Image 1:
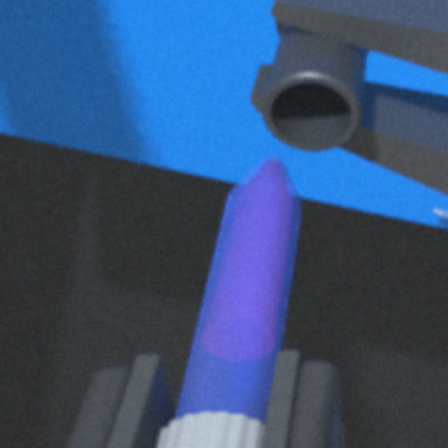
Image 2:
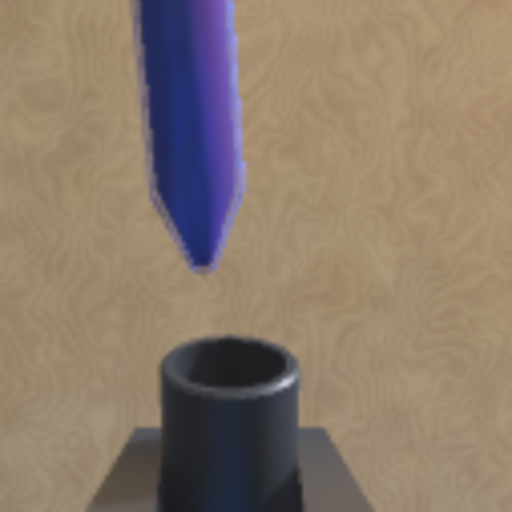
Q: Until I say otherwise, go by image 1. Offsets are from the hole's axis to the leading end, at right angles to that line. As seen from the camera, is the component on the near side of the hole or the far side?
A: far
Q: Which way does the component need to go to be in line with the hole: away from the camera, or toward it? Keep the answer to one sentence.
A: It needs to go toward the camera.
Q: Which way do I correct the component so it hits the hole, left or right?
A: right
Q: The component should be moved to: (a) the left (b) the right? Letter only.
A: b
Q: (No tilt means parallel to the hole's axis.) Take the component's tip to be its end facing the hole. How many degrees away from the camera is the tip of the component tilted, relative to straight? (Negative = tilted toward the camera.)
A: -4°
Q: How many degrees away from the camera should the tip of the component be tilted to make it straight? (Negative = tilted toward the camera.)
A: 4°
